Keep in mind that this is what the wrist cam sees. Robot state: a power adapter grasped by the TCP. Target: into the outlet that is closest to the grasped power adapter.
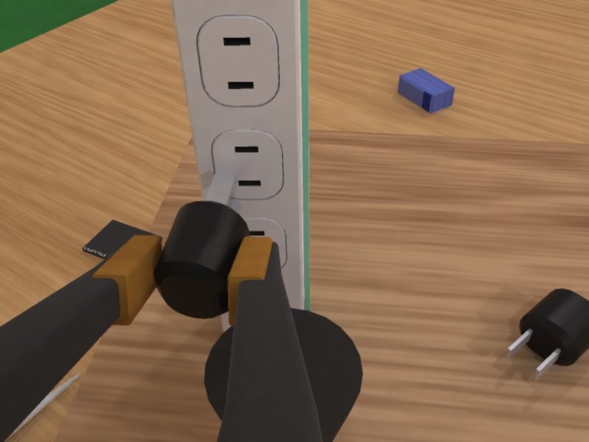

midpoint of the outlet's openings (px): (248, 166)
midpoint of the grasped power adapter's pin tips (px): (229, 186)
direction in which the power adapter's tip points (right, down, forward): [0.18, -0.75, 0.63]
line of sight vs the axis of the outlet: 37.0 degrees
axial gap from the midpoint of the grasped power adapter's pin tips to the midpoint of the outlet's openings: 2 mm
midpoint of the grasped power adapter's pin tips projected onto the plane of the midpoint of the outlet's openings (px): (229, 183)
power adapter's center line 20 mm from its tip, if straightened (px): (221, 230)
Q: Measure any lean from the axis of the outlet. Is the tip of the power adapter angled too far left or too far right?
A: Too far right
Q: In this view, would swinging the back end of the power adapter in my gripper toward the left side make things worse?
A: Yes
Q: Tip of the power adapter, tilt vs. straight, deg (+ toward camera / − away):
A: 9.5°
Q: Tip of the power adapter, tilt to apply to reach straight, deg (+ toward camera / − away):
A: -9.5°
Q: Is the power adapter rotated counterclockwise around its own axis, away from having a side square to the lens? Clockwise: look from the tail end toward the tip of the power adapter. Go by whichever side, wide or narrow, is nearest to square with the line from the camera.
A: yes
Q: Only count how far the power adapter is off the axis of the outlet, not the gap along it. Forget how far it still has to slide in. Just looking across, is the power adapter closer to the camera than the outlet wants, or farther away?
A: farther away
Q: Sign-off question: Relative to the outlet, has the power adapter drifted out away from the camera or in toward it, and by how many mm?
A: Out away from the camera, 8 mm
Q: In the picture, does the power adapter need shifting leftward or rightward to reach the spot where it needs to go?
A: It needs shifting rightward.
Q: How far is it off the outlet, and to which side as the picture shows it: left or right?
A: 5 mm to the left
